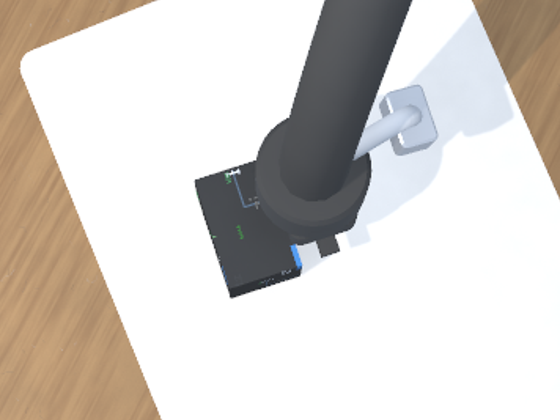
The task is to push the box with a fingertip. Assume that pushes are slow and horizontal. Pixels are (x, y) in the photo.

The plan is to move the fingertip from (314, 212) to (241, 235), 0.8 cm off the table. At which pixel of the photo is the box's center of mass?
(248, 229)

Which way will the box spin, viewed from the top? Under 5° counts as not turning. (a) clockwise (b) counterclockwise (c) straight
c
